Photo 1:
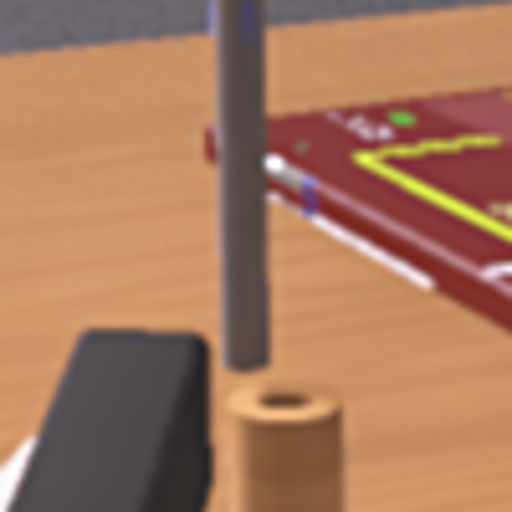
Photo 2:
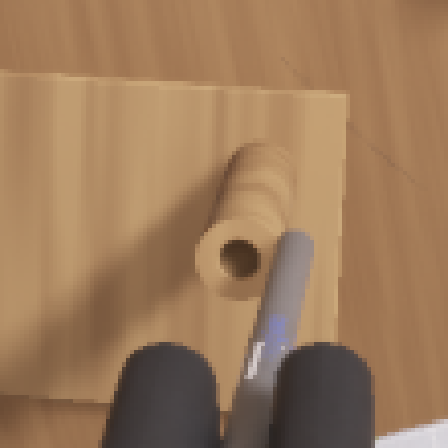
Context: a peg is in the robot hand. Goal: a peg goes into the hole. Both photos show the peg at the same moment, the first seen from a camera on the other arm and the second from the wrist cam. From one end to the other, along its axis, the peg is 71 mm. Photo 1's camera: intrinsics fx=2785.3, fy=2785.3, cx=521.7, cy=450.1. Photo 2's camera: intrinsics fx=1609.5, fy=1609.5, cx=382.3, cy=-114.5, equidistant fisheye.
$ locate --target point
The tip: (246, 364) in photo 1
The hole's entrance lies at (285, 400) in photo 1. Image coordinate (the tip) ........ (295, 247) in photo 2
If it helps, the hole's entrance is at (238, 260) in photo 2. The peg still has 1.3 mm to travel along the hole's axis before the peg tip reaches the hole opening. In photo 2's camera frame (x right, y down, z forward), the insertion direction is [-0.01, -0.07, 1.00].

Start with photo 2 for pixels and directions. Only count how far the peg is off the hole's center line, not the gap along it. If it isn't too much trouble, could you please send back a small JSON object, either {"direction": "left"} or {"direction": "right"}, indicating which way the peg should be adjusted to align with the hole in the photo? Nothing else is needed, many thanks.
{"direction": "left"}
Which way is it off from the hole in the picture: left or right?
Right
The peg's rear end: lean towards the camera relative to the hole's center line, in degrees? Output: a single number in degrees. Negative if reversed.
0
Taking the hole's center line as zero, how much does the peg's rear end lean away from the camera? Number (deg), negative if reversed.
0
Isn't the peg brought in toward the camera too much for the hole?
Yes
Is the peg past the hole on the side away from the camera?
No
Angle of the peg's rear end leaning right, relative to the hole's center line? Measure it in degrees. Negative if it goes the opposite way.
-1
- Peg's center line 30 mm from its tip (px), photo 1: (240, 35)
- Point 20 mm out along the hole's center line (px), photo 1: (280, 179)
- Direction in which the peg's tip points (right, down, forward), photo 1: [-0.02, 0.93, 0.38]
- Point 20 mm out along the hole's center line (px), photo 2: (224, 315)
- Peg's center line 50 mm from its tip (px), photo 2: (255, 413)
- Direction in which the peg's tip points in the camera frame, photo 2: [0.02, -0.07, 1.00]
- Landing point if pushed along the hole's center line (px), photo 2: (295, 244)
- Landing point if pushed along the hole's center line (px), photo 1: (246, 377)
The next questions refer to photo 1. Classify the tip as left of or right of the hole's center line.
Left
